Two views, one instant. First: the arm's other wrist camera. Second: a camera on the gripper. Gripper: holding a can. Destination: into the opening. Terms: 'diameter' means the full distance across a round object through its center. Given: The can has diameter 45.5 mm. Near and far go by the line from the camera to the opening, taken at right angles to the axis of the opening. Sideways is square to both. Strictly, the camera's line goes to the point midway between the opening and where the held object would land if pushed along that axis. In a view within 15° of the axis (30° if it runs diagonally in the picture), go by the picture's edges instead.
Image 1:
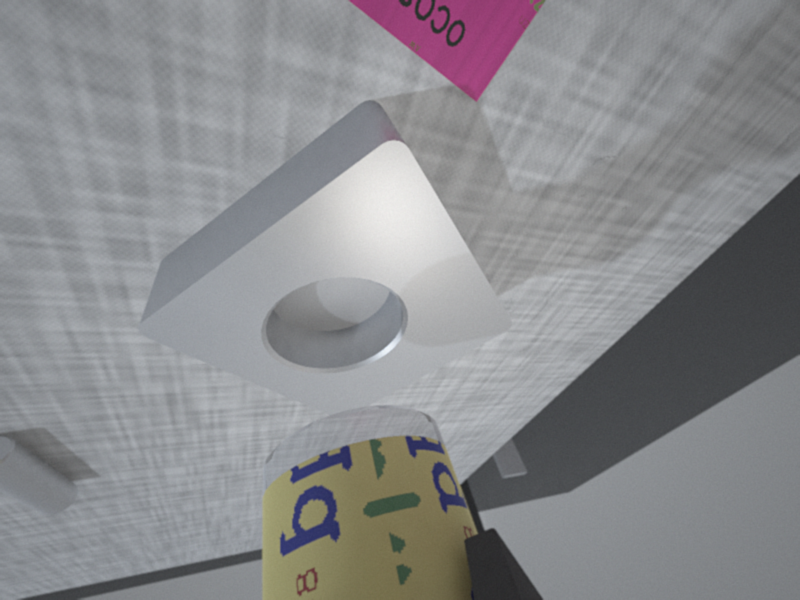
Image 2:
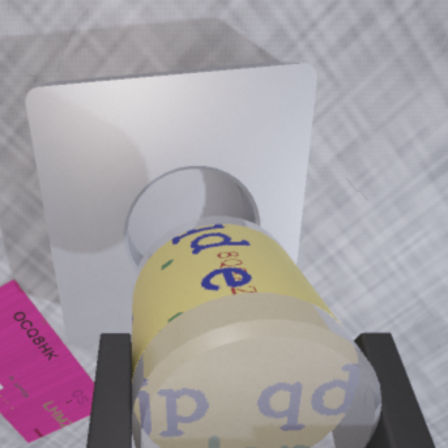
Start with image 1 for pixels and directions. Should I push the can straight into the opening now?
No. Shift the can 0.7 mm right and 1.2 mm to the far side. Then guide it straight in.
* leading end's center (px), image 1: (354, 447)
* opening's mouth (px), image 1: (338, 331)
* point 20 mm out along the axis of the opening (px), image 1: (346, 381)
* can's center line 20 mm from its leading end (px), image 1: (370, 533)
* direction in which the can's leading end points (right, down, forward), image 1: [-0.26, -0.69, 0.68]
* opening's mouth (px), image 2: (191, 235)
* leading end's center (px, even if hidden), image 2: (210, 290)
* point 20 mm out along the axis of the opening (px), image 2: (200, 257)
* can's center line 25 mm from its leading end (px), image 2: (225, 337)
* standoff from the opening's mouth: 41.3 mm
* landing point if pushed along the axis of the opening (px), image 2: (191, 239)
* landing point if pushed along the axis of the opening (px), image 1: (336, 329)
